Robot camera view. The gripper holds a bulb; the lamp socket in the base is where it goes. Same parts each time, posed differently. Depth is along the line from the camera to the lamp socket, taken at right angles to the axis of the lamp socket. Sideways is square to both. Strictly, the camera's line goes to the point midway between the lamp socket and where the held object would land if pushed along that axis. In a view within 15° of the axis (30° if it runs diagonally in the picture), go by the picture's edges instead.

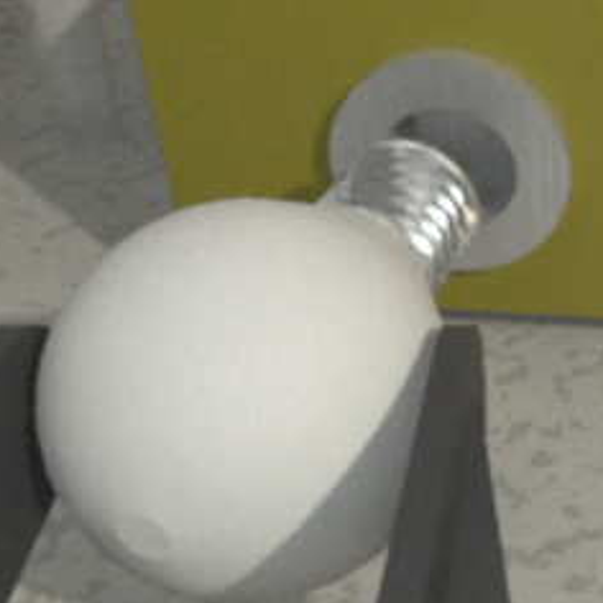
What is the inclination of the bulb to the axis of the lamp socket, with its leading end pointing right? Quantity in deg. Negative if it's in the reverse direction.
9
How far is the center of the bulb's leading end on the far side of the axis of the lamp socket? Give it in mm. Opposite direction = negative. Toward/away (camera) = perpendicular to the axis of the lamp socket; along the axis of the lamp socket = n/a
-1.5
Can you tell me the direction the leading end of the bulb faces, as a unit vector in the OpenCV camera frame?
[0.27, -0.55, 0.79]

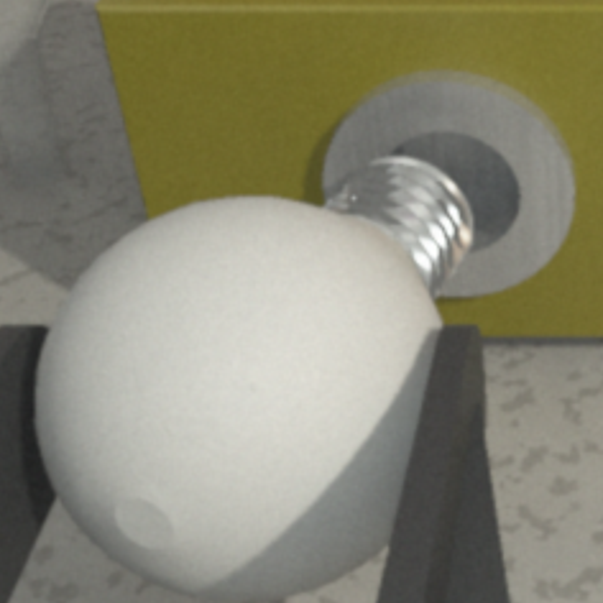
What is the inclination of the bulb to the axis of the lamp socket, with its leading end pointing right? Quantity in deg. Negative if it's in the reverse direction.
15
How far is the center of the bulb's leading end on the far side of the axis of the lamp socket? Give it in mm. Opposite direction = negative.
1.6
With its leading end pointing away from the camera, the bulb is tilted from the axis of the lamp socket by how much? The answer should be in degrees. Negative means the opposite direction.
0
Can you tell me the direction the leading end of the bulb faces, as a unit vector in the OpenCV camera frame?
[0.25, -0.49, 0.84]

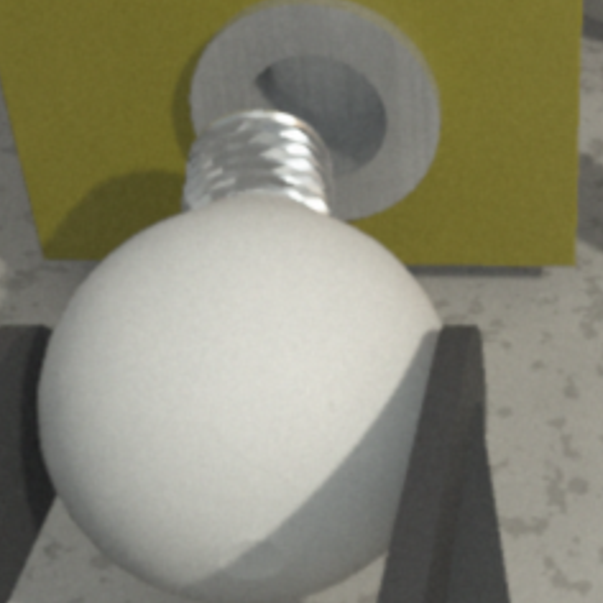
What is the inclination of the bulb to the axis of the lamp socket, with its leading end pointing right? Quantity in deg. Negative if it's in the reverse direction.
-10
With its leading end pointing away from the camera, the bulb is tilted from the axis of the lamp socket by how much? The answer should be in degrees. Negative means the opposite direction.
-3
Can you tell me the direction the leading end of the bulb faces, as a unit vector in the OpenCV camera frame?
[-0.19, -0.65, 0.73]

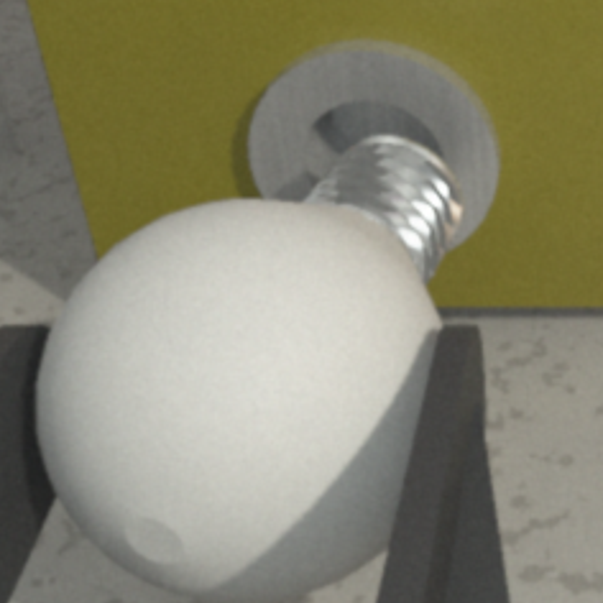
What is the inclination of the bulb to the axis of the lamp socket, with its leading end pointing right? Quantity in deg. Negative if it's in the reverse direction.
12
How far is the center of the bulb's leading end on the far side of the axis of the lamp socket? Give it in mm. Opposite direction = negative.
-1.9
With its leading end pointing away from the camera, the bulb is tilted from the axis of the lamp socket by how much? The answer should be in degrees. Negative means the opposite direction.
-5
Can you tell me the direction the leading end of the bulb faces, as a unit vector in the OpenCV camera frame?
[0.22, -0.56, 0.80]

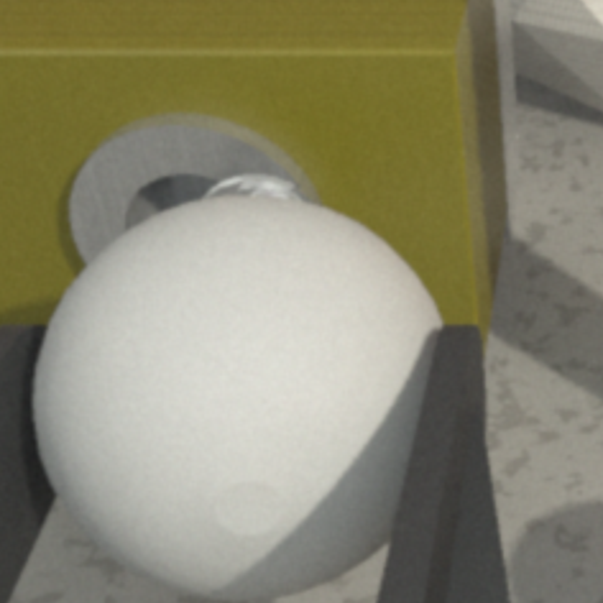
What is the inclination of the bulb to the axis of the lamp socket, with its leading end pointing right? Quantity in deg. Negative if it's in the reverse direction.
-8
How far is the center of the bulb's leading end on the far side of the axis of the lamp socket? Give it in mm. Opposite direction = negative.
-5.3
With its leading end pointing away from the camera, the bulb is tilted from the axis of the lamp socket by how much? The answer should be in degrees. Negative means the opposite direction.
14
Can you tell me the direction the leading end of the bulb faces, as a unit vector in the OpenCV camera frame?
[-0.24, -0.42, 0.87]

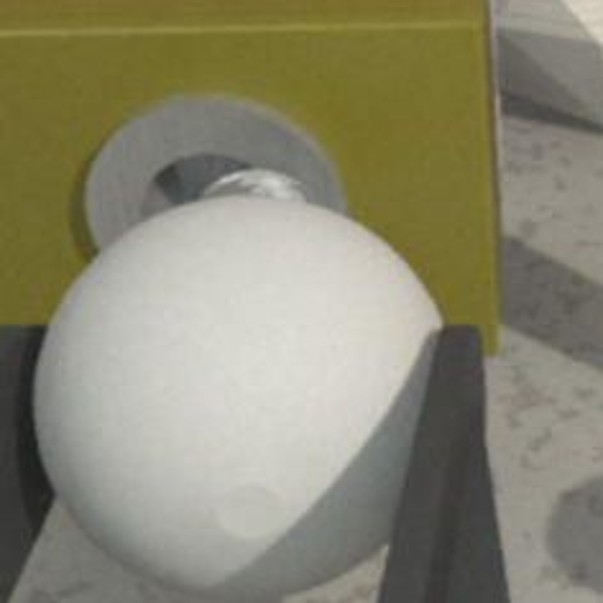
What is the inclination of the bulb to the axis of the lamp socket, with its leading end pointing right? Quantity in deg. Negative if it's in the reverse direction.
-6
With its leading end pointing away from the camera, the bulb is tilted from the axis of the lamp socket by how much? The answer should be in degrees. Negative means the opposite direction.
8
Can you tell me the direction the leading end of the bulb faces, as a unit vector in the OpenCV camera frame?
[-0.23, -0.44, 0.87]

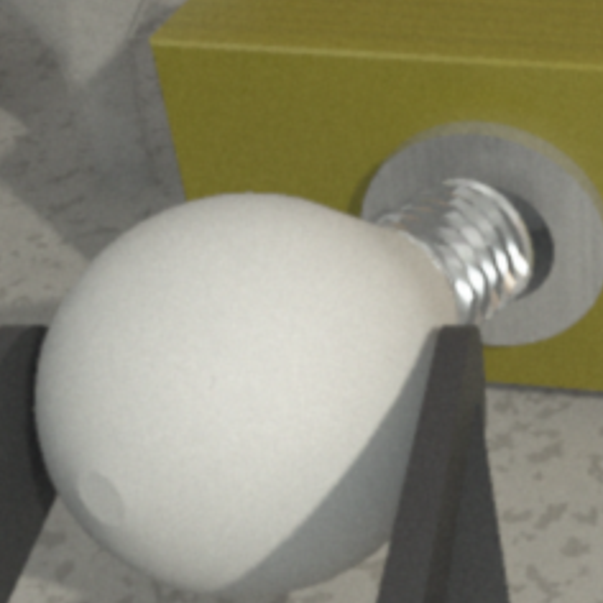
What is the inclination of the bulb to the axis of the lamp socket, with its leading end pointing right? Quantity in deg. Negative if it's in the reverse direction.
21
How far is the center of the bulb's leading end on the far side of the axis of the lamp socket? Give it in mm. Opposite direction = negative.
-2.2
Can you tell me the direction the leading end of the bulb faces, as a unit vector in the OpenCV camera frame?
[0.45, -0.40, 0.80]

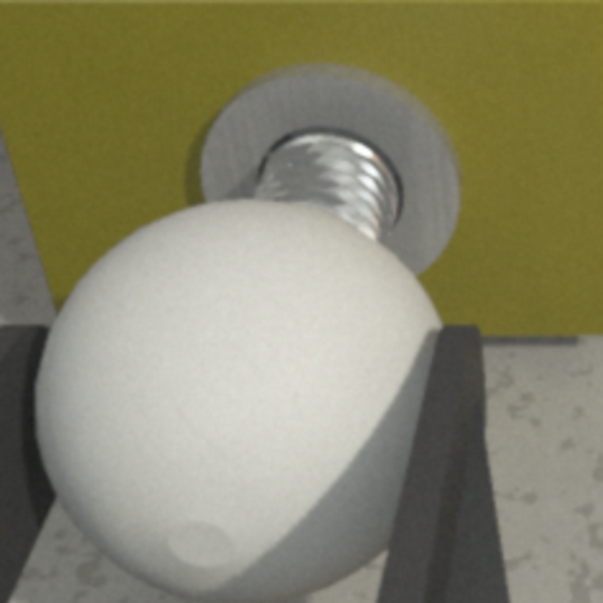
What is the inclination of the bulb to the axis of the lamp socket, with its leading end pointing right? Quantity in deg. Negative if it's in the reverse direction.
0
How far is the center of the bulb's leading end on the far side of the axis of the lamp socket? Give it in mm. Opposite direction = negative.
0.0
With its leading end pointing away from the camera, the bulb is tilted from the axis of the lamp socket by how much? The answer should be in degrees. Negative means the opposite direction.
0
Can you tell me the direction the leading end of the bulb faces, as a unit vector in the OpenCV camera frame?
[0.00, -0.57, 0.82]
